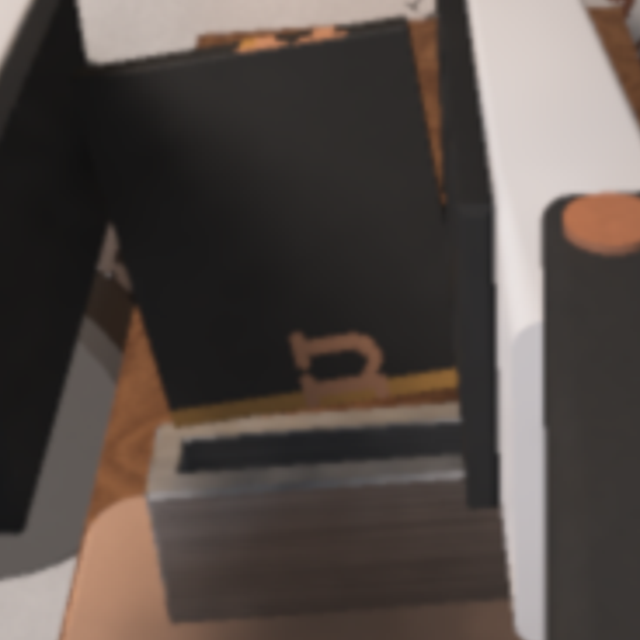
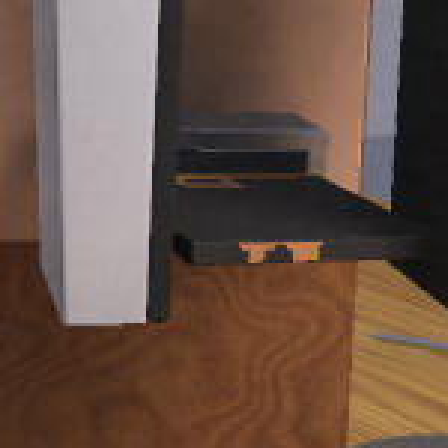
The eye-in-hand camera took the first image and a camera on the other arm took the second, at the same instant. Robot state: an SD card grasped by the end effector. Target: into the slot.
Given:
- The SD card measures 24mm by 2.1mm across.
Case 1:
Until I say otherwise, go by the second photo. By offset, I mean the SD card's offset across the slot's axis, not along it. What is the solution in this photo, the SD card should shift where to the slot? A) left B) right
A
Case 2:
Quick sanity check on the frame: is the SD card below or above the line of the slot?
Below
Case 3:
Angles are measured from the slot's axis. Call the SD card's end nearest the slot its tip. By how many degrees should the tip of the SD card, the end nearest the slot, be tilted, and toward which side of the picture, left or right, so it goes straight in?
6° to the right
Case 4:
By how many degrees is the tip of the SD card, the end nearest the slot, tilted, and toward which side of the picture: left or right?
6° to the left
